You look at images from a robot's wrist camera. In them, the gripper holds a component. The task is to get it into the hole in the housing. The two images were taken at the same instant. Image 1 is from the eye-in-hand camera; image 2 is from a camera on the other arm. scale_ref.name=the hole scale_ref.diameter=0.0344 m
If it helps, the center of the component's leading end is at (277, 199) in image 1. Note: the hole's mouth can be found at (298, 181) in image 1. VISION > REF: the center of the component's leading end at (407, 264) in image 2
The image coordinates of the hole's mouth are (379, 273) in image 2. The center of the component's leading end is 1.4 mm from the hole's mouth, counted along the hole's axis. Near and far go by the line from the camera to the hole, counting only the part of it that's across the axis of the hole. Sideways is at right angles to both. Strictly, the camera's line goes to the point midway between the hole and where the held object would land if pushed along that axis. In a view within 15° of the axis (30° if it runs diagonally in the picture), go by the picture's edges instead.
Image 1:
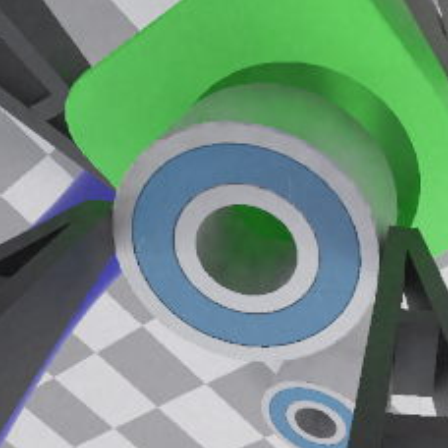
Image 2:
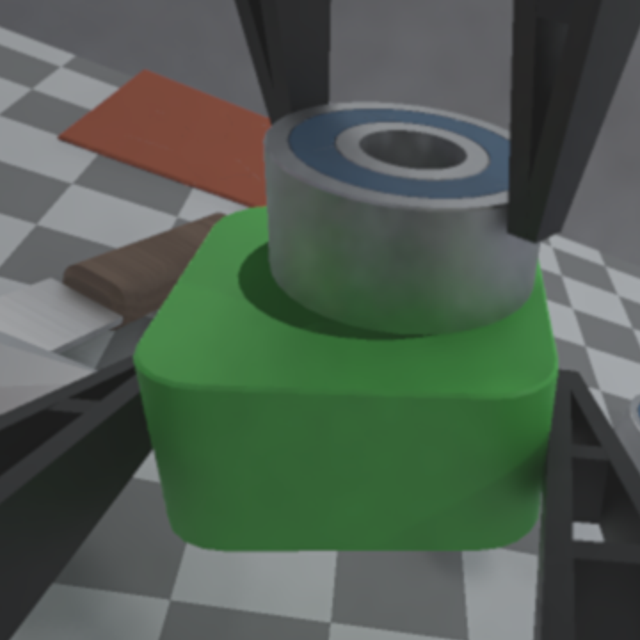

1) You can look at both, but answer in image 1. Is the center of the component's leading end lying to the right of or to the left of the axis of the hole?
Left
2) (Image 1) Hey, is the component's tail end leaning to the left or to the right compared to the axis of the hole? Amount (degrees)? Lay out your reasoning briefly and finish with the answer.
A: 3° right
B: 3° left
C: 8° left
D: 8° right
Leading end at (277, 199)
10 mm back along its center line: (258, 231)
If it were straight, that would be at (263, 231)
The difference has a component of 4.7 px to the left
At about 7.93 px/mm, that's 4.7 / 7.93 = 0.6 mm
Its tail end leans asin(0.6 / 10) = 3° that way, so its leading end points to the right
Final answer: B
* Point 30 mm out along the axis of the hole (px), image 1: (253, 289)
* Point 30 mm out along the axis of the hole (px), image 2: (376, 28)
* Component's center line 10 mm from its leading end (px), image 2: (411, 193)
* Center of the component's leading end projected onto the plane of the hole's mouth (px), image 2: (407, 274)
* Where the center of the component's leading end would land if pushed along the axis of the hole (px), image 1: (279, 196)
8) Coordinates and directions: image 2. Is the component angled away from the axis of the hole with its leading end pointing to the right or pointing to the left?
Left
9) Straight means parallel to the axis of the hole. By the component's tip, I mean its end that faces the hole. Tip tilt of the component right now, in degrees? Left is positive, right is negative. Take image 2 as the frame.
+3°
